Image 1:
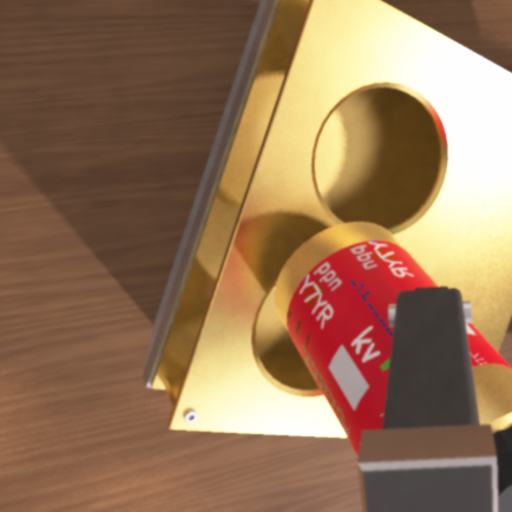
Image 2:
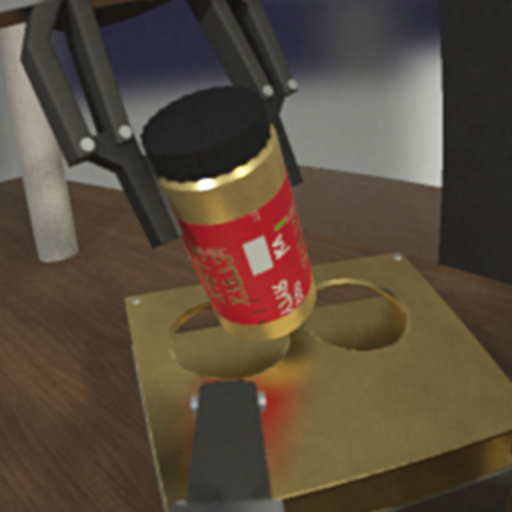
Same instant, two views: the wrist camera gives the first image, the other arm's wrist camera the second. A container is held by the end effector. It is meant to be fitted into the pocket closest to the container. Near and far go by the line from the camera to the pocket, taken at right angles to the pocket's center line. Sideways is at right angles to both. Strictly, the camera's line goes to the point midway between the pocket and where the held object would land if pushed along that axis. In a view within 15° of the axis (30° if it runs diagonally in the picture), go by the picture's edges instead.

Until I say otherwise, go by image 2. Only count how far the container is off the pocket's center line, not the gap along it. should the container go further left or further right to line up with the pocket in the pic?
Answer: further left
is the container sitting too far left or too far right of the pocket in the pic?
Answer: too far right
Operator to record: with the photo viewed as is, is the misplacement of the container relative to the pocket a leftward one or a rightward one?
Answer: Rightward
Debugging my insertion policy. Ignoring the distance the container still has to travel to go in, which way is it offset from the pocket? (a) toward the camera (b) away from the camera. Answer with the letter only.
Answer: b
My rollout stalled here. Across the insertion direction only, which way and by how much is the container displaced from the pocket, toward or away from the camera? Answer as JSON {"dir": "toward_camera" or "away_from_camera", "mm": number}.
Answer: {"dir": "away_from_camera", "mm": 13.2}
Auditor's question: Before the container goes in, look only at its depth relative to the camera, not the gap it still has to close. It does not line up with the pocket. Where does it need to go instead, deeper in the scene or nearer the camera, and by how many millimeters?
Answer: Nearer the camera, 13.2 mm
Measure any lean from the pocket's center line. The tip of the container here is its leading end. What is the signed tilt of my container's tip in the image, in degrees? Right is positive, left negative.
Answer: 14°
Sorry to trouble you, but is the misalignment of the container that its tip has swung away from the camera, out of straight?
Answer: Yes
